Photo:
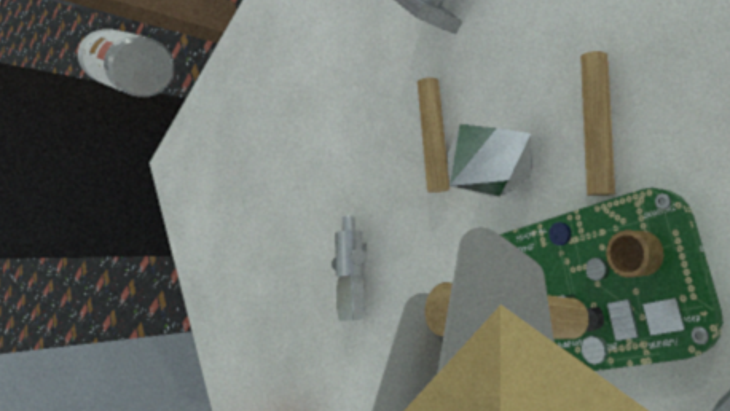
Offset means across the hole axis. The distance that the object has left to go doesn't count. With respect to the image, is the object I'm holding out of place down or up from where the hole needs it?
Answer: down

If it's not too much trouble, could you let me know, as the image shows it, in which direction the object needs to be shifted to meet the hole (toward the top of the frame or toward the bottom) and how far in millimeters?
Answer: Toward the top of the frame, 14 mm

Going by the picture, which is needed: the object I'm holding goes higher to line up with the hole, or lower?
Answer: higher

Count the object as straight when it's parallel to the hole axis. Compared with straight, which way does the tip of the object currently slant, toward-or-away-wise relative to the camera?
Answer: Away from the camera

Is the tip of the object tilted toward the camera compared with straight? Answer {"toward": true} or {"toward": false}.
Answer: {"toward": false}

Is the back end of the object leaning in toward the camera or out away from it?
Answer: toward

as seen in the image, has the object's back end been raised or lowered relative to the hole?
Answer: it's been raised.

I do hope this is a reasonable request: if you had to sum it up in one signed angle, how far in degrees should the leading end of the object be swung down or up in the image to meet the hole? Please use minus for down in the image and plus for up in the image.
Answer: +8°
